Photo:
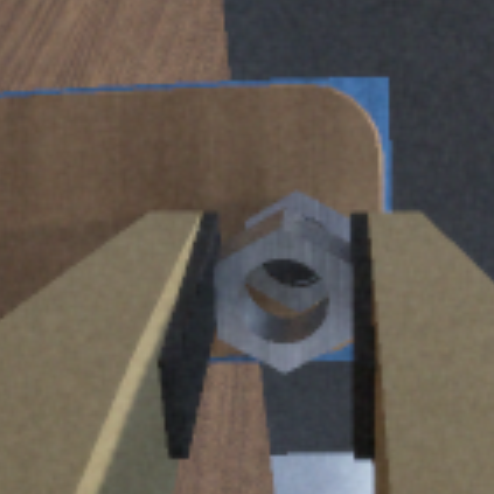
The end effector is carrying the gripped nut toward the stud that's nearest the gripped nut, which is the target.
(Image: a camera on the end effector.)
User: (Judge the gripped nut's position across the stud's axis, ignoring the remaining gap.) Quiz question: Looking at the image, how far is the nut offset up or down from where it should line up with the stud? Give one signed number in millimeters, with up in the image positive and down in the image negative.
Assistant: -3.6 mm

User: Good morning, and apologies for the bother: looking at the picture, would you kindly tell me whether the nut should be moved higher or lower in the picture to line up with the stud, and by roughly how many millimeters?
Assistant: Higher, by 3.6 mm

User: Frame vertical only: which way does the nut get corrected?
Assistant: Toward the top

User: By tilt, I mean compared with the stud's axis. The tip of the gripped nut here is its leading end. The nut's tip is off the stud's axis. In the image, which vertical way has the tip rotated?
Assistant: Up

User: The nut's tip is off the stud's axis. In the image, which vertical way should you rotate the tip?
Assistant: Down

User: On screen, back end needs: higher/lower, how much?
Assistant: Higher, 19°
